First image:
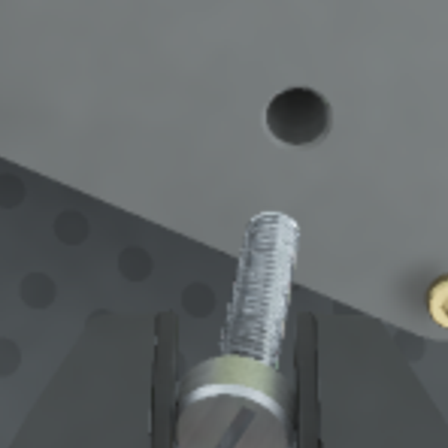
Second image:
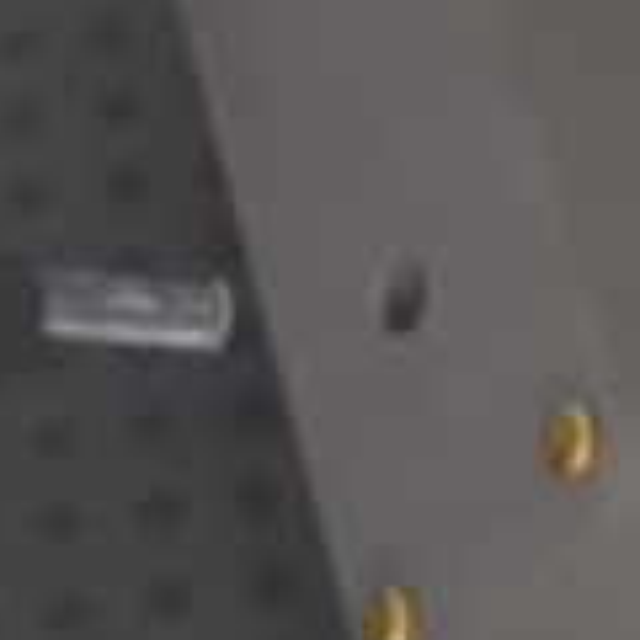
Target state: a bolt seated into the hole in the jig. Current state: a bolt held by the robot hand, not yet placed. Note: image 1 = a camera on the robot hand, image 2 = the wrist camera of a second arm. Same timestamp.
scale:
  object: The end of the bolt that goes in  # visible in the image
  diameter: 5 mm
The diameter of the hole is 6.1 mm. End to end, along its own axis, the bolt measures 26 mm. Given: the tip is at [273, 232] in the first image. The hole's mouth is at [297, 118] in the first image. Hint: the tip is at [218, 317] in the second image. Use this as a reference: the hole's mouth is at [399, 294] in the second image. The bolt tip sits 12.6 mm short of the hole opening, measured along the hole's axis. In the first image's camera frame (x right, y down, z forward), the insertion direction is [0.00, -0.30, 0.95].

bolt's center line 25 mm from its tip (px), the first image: [233, 427]
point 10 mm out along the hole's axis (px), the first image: [300, 165]
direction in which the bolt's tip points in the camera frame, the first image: [0.14, -0.42, 0.90]
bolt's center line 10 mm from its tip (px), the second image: [91, 305]
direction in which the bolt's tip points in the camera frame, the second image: [0.85, 0.05, 0.52]
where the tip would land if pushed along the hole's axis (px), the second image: [359, 339]
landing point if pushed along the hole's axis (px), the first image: [270, 168]
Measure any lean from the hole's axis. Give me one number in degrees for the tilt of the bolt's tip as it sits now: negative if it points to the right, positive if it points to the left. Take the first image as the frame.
-8°
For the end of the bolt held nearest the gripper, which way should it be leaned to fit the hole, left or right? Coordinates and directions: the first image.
right
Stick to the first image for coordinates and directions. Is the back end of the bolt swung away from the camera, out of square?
Yes
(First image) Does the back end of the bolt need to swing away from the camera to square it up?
No
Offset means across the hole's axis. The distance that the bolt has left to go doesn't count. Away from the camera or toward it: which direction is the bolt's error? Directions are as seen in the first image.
Away from the camera.
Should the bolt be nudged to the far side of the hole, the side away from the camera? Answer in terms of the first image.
No
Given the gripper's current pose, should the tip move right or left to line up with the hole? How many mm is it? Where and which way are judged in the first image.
right, 3 mm
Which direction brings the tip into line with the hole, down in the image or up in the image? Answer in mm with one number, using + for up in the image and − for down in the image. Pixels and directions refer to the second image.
4
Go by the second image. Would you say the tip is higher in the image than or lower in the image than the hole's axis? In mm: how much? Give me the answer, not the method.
lower, 4 mm
